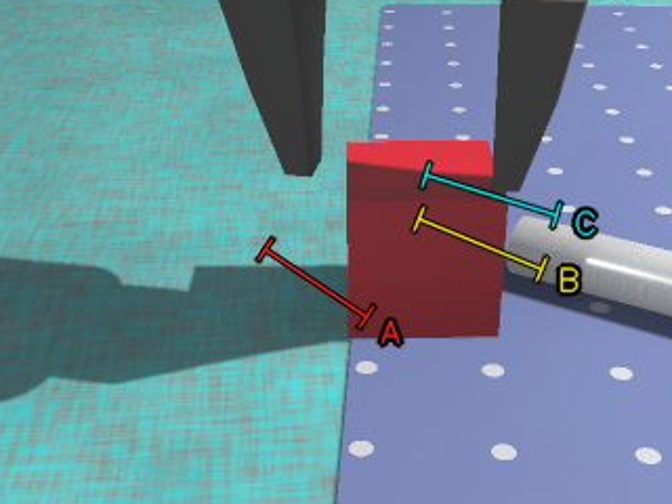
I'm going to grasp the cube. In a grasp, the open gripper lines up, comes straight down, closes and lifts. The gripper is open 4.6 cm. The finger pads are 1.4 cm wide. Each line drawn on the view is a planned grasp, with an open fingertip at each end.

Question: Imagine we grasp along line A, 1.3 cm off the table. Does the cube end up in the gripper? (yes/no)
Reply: no
